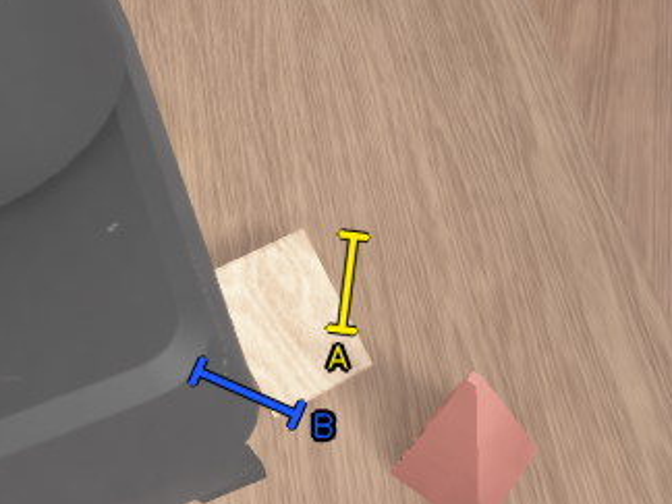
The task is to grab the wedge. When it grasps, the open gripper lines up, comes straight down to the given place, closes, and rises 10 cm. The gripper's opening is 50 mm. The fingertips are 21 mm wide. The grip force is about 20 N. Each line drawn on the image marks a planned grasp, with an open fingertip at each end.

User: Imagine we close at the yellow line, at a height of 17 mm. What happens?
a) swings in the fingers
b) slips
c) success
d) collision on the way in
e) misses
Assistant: b
